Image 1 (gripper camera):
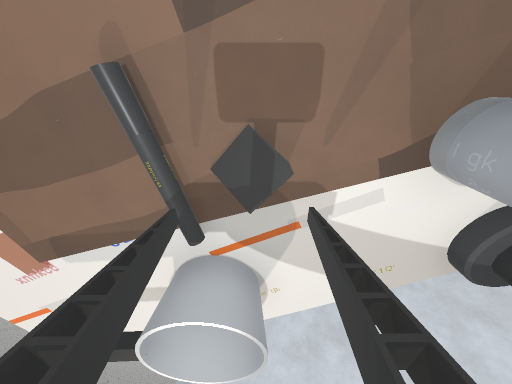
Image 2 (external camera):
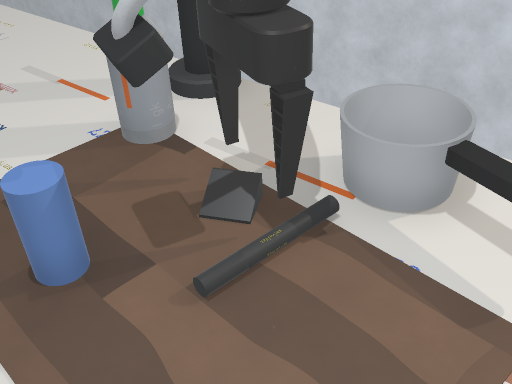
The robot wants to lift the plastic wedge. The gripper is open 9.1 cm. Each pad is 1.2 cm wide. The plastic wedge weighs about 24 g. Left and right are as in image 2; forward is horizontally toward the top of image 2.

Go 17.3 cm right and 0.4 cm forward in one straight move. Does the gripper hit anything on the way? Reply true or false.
true
